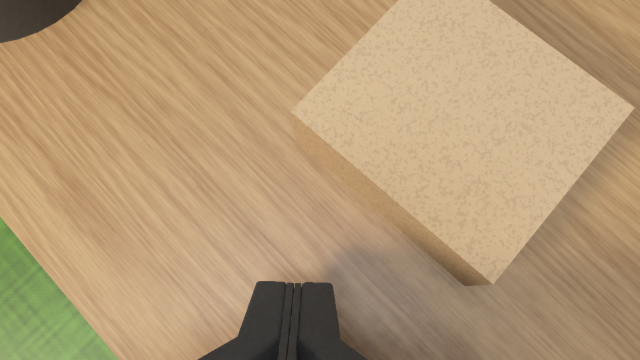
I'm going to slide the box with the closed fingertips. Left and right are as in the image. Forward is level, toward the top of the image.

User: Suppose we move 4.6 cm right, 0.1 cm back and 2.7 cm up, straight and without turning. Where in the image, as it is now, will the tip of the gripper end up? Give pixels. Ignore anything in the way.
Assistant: (496, 310)

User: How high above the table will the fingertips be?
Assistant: 4.4 cm

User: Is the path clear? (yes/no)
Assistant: yes
